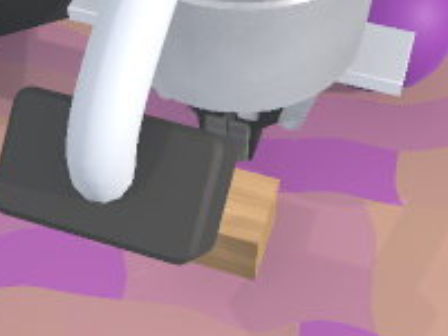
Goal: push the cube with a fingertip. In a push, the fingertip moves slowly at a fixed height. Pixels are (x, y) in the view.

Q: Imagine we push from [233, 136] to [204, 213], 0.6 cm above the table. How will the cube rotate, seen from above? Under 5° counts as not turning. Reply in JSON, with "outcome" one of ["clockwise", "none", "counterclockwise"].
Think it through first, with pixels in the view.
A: In the view, it goes mostly down.
The center of mass is at [230, 221]. Projected to the push's height, it's at [230, 231].
The push's line passes left of the center of mass.
Pushing down, left of the center of mass, turns it counterclockwise.
Answer: {"outcome": "counterclockwise"}
